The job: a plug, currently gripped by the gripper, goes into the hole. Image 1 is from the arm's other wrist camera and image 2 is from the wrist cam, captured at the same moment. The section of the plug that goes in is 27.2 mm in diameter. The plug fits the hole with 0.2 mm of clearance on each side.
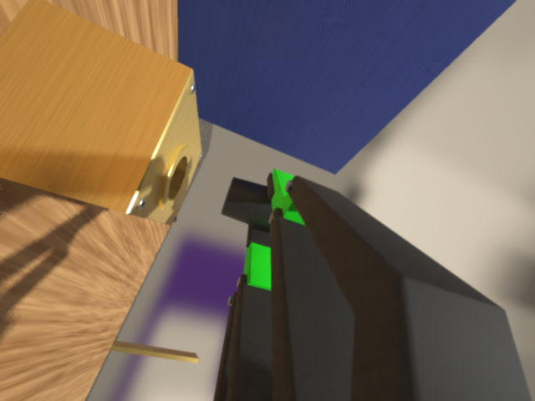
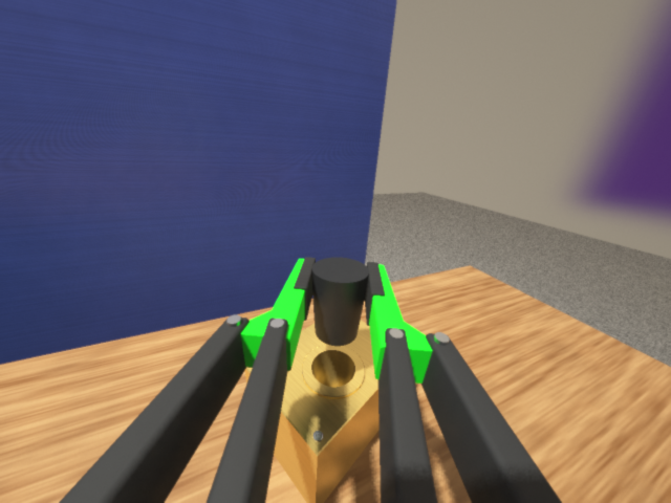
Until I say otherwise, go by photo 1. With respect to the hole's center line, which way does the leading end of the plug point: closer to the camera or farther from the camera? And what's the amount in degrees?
closer, 2°

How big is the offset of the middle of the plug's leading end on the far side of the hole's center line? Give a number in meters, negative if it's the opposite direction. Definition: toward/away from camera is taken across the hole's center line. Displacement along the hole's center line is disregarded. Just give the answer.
0.000

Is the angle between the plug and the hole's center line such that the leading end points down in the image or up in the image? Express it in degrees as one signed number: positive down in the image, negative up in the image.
1

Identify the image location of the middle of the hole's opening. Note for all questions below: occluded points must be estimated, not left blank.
(178, 178)

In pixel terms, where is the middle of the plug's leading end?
(227, 195)

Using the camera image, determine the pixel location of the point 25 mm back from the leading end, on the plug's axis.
(264, 207)

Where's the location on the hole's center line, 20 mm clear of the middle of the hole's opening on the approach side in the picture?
(211, 190)

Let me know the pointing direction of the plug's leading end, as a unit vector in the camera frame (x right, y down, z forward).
[-0.92, -0.30, -0.24]

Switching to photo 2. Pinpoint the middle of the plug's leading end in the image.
(336, 330)

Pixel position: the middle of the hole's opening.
(333, 366)

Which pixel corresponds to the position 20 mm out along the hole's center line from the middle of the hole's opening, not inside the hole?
(335, 343)

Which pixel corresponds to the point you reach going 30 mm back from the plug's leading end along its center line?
(339, 285)

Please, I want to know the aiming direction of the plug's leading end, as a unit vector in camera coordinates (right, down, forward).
[-0.05, 0.91, 0.40]

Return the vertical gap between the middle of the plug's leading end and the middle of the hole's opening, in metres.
0.030 m

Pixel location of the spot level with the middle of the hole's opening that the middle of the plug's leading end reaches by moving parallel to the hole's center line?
(333, 367)

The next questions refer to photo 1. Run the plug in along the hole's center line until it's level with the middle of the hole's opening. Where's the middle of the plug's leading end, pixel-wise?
(178, 178)
